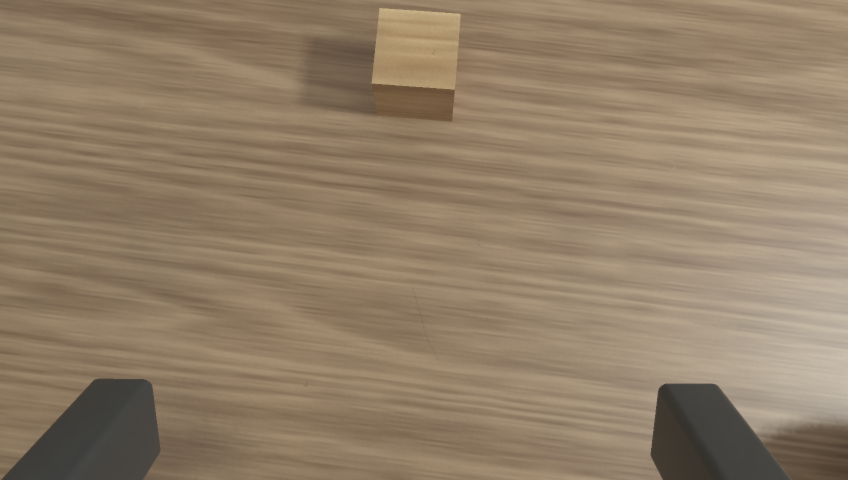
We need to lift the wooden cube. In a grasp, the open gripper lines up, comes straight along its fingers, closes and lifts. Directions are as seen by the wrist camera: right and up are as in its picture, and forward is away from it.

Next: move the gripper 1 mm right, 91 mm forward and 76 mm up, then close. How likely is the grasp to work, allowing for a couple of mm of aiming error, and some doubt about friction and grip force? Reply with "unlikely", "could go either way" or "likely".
likely

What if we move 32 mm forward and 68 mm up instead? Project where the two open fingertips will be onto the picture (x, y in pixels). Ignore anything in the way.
(217, 40) and (601, 42)

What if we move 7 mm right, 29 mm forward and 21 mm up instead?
(251, 272) and (641, 275)

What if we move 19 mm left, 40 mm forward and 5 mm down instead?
(138, 395) and (501, 398)
